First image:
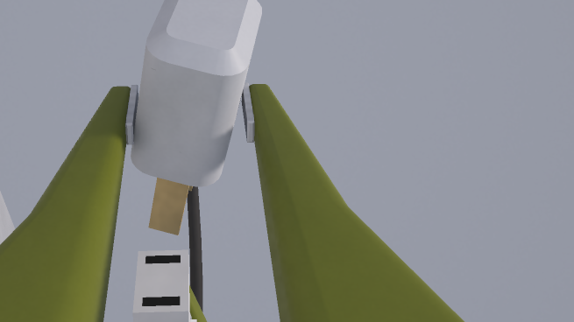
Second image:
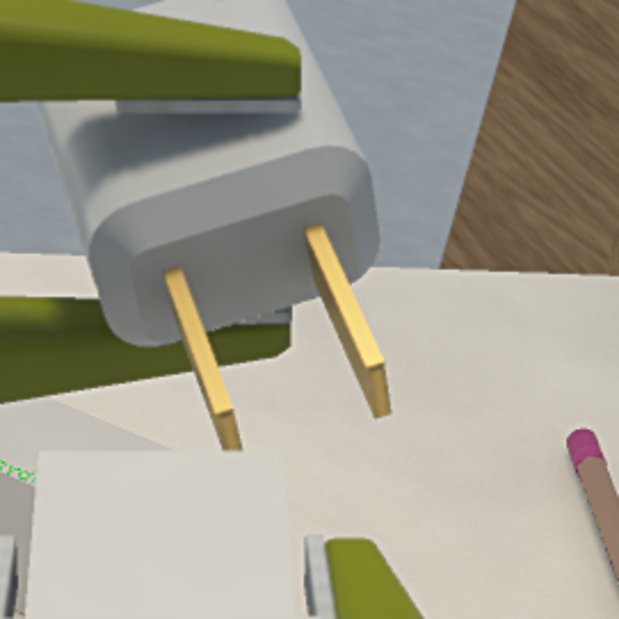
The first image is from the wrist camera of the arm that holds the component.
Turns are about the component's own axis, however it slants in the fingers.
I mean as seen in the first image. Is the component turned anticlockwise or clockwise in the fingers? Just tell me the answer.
clockwise
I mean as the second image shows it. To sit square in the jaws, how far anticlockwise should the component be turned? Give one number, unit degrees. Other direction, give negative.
-13
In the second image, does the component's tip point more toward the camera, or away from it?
toward
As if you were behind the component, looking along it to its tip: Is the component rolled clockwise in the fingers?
yes
